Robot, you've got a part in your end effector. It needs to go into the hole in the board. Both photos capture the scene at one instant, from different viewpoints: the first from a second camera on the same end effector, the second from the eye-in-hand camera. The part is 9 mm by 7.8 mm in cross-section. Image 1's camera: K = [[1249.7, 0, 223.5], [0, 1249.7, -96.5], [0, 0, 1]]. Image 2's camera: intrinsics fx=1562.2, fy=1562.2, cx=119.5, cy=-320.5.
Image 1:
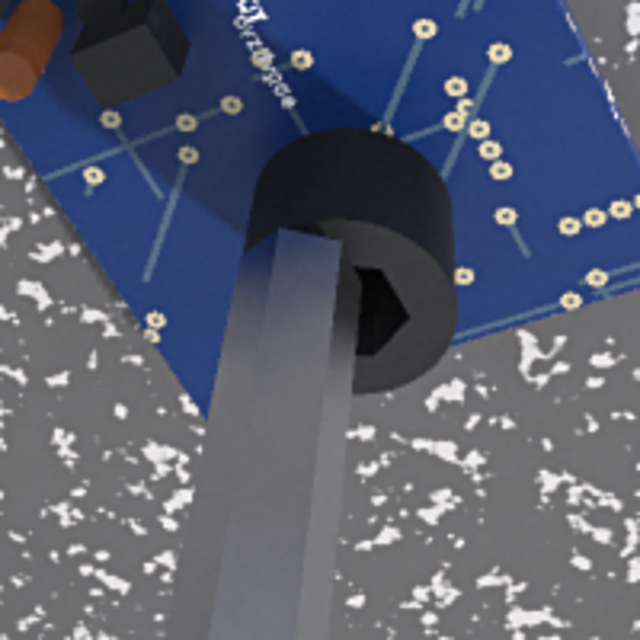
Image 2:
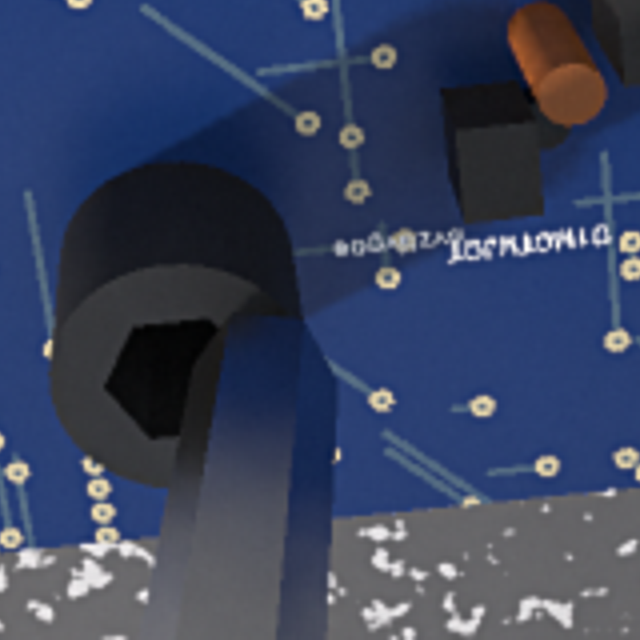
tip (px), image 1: (301, 264)
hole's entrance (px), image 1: (344, 310)
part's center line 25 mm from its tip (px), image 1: (250, 608)
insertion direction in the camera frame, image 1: [0.14, -0.40, 0.91]
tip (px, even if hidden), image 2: (266, 368)
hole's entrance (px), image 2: (179, 379)
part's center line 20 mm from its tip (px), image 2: (237, 600)
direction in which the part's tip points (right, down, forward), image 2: [0.16, -0.15, 0.97]
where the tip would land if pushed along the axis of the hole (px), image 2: (265, 360)
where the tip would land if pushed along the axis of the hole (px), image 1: (302, 257)
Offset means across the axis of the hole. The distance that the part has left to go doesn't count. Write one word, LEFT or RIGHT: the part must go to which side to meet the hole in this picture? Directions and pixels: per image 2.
LEFT
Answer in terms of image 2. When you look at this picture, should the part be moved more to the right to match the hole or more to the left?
left
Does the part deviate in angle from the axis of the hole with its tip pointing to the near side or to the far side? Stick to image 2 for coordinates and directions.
far side
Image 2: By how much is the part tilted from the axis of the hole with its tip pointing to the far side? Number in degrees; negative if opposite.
+6
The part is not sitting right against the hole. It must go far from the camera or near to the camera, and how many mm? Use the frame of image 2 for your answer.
Far from the camera, by 1.1 mm.
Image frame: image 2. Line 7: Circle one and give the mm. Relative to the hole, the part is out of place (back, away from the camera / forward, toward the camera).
Forward, toward the camera, 1.1 mm
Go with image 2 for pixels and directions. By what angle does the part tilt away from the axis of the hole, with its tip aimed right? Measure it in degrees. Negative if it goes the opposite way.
+8
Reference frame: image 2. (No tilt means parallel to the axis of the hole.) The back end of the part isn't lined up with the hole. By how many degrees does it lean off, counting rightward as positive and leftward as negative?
-8°
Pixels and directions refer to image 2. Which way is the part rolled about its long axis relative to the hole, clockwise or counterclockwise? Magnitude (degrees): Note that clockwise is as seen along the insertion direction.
clockwise, 8°
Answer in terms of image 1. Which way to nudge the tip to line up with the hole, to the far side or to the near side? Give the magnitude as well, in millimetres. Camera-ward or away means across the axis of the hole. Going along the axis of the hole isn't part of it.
far side, 4.4 mm
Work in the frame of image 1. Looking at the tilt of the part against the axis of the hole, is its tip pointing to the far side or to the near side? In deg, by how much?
near side, 10°
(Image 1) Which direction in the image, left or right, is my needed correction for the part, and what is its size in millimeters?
Right, 3.5 mm
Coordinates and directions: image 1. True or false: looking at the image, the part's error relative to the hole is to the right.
False
